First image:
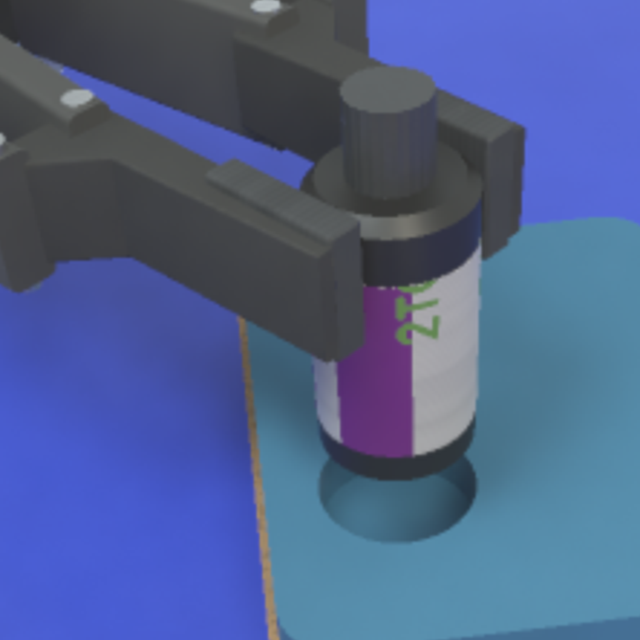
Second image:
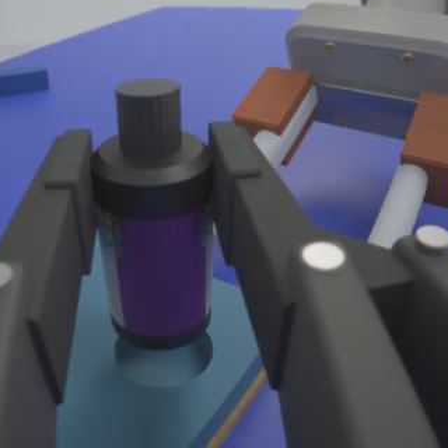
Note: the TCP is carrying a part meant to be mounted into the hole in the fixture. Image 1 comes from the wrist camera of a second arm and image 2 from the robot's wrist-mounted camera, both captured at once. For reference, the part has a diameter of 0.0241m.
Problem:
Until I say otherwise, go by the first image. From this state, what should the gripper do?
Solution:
It's lined up and straight, so push it straight in.
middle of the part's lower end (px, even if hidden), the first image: [396, 435]
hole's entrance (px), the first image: [397, 483]
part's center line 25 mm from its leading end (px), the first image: [393, 306]
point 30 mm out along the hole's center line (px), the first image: [393, 338]
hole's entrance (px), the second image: [163, 348]
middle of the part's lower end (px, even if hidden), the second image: [161, 319]
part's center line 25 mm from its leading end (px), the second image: [156, 238]
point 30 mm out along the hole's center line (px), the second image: [157, 260]
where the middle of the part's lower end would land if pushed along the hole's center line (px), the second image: [163, 348]
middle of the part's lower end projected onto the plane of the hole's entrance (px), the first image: [397, 484]
